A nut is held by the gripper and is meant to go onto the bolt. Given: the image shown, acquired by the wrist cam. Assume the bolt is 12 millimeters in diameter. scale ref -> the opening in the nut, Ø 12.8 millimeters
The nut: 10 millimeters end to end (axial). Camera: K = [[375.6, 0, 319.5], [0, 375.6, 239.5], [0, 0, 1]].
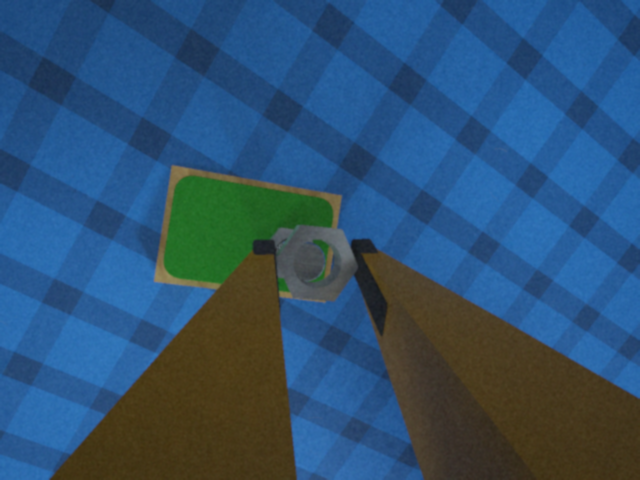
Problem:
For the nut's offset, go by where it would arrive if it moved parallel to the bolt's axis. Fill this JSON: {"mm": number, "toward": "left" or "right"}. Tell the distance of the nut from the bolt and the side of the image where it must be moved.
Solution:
{"mm": 1.8, "toward": "left"}
